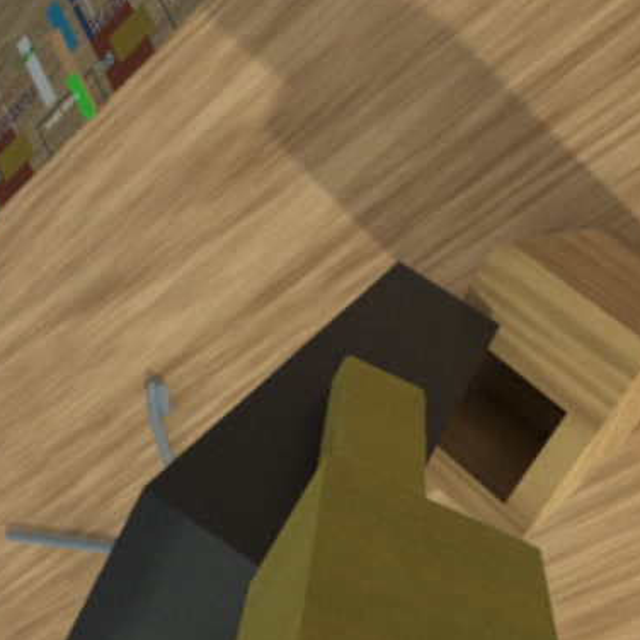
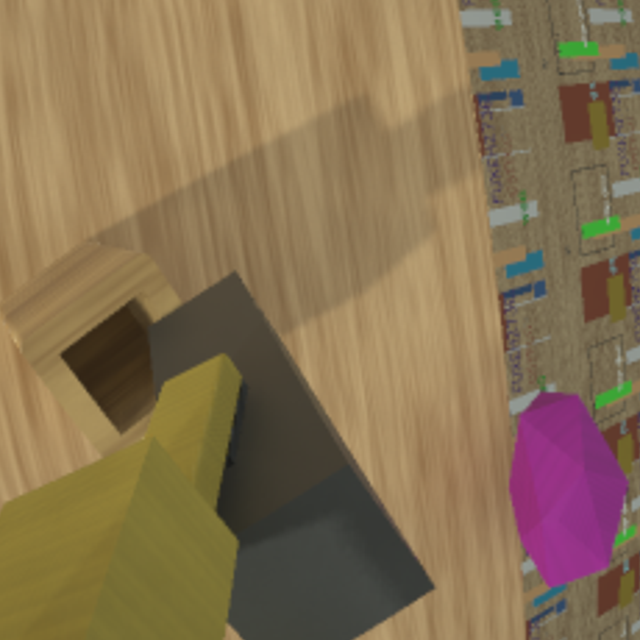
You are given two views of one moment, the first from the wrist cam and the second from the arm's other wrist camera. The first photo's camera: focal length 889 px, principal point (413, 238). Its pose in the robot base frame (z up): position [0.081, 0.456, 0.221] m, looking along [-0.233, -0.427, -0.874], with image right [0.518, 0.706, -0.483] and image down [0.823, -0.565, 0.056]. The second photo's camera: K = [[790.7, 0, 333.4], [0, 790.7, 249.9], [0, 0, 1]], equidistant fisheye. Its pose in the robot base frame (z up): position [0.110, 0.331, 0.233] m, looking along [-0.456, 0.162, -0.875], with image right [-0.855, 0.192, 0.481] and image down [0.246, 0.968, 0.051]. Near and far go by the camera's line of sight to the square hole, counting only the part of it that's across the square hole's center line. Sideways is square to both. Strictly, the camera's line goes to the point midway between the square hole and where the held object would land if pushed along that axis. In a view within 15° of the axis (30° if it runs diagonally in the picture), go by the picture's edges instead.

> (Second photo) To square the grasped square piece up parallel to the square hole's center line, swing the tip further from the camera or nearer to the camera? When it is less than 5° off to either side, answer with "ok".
nearer
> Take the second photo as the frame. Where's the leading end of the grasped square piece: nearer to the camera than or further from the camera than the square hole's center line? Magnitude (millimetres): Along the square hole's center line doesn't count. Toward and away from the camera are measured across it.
further, 13.3 mm
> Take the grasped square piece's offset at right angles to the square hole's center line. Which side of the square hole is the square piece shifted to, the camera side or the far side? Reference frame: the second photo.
The far side, 13.3 mm.
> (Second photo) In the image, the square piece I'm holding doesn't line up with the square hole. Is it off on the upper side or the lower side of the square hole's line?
upper
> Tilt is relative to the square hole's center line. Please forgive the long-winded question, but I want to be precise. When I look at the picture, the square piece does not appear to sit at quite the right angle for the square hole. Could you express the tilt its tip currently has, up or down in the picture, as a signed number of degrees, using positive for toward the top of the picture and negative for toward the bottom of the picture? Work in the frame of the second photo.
+15.0°
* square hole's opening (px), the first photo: (488, 419)
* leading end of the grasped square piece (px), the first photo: (420, 339)
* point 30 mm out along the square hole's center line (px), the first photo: (412, 463)
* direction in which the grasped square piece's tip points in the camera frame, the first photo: [0.25, -0.22, 0.94]
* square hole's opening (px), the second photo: (131, 363)
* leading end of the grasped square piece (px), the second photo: (219, 340)
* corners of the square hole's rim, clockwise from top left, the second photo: (58, 354), (143, 289), (201, 372), (121, 435)
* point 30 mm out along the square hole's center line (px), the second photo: (172, 393)
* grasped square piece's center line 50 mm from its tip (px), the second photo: (256, 438)
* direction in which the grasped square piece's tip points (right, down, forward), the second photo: [-0.25, -0.21, 0.94]
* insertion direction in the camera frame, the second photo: [-0.48, -0.05, 0.88]
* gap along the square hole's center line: 5.2 mm
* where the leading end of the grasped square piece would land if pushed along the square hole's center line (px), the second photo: (211, 336)
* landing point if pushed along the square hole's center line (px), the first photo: (433, 335)
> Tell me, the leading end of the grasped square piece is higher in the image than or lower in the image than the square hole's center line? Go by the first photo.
higher
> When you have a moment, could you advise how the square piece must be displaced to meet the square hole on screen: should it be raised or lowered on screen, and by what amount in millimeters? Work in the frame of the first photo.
Lowered, 19.0 mm
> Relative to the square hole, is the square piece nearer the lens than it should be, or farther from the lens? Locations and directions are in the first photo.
Farther
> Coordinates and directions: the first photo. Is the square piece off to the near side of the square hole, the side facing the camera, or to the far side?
far
